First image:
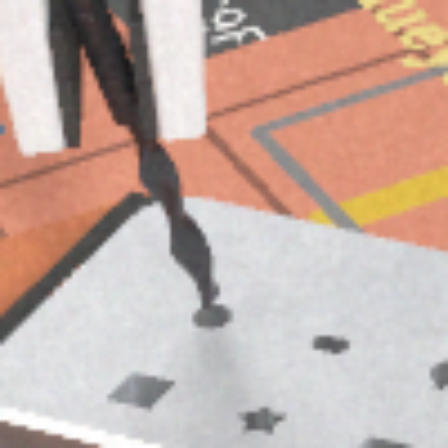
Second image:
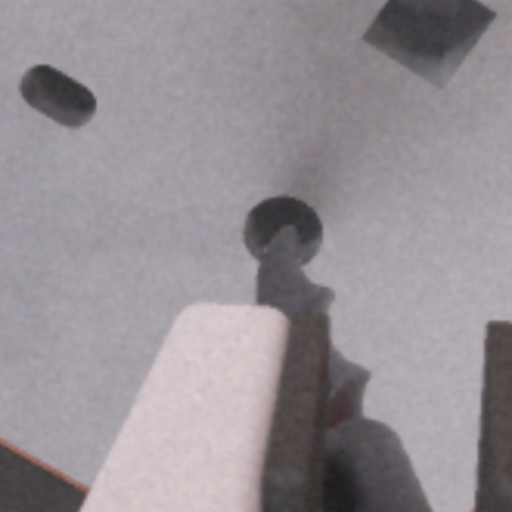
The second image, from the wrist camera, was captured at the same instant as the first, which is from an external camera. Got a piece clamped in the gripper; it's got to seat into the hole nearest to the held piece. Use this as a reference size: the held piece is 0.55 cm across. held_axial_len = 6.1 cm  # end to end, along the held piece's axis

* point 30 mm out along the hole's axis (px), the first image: (189, 142)
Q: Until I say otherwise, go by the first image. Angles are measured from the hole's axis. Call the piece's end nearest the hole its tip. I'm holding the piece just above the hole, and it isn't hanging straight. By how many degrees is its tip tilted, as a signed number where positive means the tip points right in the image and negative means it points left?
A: 12°
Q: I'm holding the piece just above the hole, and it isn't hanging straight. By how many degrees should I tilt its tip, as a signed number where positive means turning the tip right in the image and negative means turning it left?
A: -12°
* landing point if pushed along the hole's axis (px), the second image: (282, 242)
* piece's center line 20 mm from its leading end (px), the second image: (320, 363)
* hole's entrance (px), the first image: (212, 316)
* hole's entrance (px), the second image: (283, 233)
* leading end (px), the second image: (279, 257)
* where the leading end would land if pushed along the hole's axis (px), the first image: (212, 313)
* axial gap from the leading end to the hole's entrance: 2.9 mm
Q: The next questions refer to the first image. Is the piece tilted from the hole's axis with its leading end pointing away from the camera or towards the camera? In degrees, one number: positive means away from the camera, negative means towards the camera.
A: +3
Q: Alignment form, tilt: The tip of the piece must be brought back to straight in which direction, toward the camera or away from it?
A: The tip must be brought back 3° toward the camera.
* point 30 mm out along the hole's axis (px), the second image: (242, 424)
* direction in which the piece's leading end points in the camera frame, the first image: [0.26, 0.77, 0.58]
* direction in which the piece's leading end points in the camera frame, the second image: [-0.21, -0.27, 0.94]
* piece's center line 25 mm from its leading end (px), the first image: (153, 165)
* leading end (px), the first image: (210, 297)
